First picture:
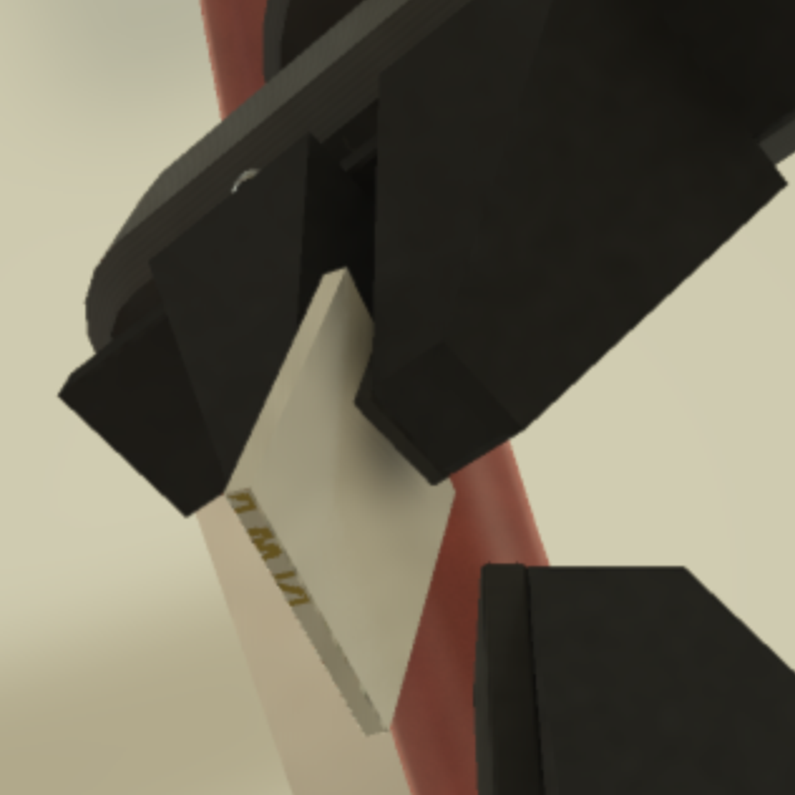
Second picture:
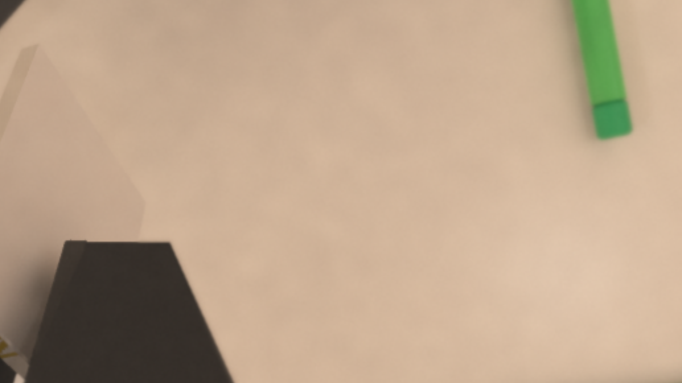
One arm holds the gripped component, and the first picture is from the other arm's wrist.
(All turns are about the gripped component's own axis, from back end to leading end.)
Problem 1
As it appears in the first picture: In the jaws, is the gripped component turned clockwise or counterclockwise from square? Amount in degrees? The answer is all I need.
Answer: clockwise, 18°
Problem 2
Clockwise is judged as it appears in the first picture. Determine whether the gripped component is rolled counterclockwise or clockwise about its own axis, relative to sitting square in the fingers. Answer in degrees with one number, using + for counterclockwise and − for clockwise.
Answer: -18
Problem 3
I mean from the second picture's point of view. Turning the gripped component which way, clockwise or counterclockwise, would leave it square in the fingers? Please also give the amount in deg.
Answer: clockwise, 18°
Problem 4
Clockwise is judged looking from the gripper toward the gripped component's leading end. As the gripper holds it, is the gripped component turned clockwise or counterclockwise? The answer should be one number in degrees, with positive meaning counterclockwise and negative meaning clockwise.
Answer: +18
